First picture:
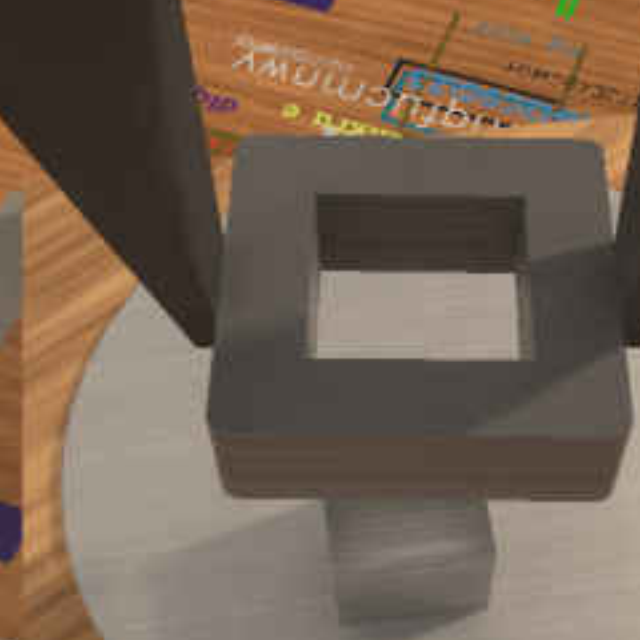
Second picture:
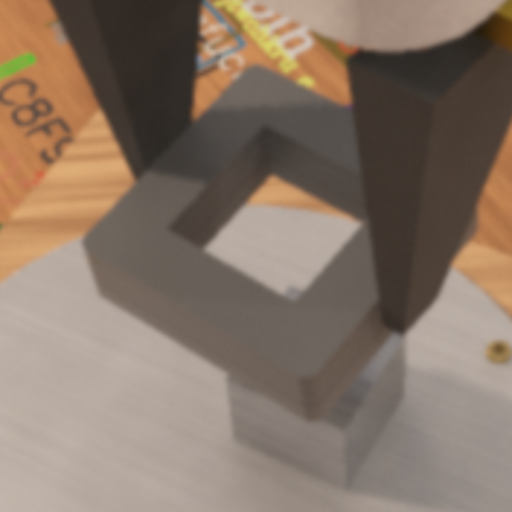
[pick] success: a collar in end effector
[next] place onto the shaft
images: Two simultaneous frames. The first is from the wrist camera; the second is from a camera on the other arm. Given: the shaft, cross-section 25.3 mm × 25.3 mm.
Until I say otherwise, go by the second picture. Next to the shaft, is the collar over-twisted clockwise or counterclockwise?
clockwise
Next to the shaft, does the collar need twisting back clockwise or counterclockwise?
counterclockwise
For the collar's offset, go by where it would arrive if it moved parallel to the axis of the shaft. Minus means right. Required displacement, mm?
-4.3 mm
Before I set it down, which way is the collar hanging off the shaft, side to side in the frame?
Left
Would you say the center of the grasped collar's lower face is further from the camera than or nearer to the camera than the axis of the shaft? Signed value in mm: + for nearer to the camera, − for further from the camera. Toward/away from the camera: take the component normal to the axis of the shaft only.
1.9
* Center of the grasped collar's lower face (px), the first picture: (418, 347)
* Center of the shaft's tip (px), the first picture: (403, 491)
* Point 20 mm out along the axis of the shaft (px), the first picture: (403, 423)
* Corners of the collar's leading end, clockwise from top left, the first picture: (247, 213), (587, 217), (615, 503), (219, 499)
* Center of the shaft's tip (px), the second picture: (316, 355)
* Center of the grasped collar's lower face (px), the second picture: (286, 259)
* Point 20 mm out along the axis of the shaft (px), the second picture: (312, 291)
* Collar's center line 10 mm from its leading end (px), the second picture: (280, 224)
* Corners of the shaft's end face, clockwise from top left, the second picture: (290, 285), (405, 332), (344, 431), (225, 379)
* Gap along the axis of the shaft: 32.3 mm
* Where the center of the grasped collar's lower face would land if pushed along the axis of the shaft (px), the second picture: (294, 365)
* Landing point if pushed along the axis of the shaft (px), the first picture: (416, 468)
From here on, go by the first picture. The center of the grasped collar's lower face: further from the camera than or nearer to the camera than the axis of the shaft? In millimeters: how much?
Further, 4.2 mm
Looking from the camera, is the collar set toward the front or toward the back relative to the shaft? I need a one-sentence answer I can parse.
It is set toward the back.
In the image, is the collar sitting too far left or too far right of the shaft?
Right
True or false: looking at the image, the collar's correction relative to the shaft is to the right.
False
